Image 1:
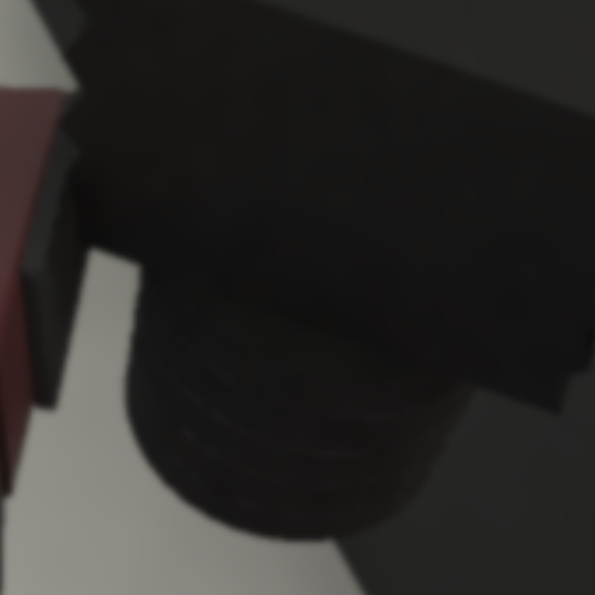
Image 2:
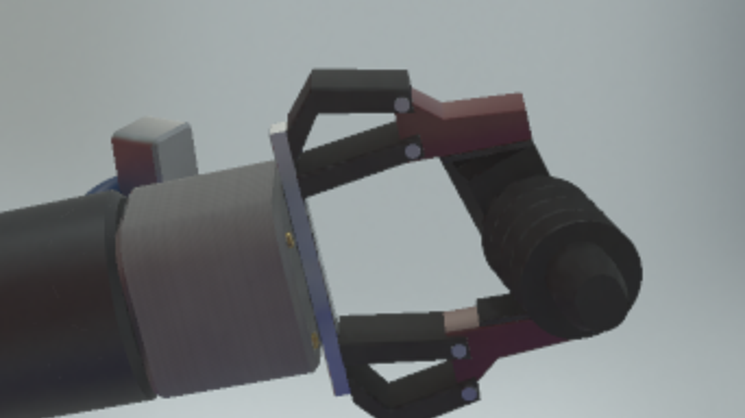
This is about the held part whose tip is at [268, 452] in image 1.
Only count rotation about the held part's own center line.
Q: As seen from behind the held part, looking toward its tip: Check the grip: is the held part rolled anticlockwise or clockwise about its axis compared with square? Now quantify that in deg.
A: Clockwise, 15°
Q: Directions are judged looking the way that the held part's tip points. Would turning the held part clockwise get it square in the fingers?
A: No
